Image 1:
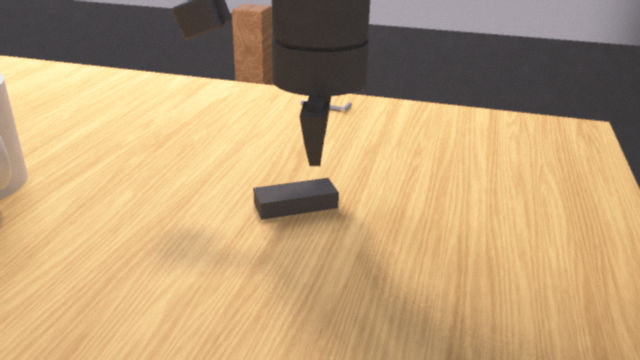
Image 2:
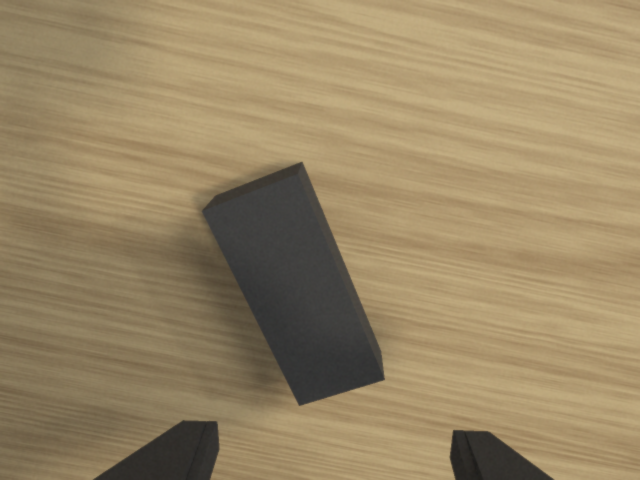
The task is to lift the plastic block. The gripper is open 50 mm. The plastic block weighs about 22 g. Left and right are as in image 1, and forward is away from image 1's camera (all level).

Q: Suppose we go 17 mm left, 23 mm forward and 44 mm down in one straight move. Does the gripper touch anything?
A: Yes.
